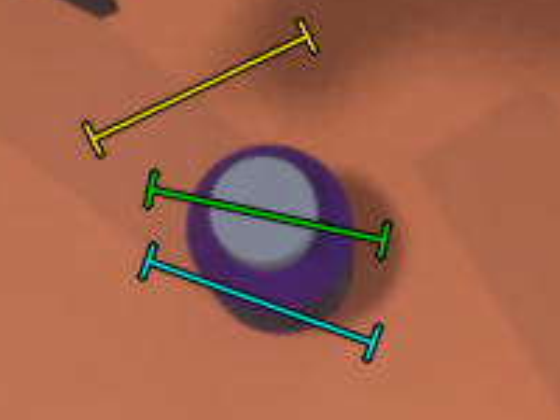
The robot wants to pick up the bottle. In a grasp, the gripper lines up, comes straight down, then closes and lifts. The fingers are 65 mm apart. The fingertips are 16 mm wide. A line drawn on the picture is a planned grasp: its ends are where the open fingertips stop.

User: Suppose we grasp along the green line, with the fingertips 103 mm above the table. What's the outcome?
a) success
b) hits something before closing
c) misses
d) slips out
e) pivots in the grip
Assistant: a
